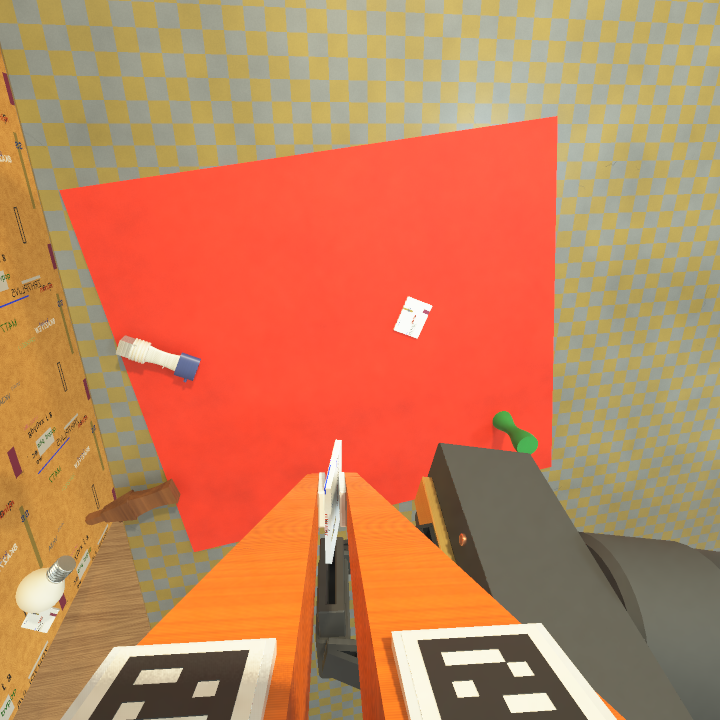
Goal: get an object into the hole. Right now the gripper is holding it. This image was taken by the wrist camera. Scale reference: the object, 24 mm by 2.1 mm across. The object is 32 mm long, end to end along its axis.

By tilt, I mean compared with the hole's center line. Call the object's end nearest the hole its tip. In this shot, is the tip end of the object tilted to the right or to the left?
It's tilted to the left.
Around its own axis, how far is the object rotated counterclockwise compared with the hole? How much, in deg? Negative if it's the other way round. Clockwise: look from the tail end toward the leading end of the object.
-8.4
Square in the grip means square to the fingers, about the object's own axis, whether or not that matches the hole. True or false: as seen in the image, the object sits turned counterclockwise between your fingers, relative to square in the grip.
False
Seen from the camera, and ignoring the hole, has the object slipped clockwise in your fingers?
Yes
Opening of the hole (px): [331, 571]
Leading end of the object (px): [334, 534]
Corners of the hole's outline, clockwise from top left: [328, 543], [335, 543], [335, 602], [327, 603]
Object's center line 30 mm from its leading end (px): [333, 466]
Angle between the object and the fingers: 65.0 degrees
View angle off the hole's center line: 37.4 degrees
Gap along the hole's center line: 18.3 mm
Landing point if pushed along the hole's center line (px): [336, 570]
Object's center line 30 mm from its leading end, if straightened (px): [330, 468]
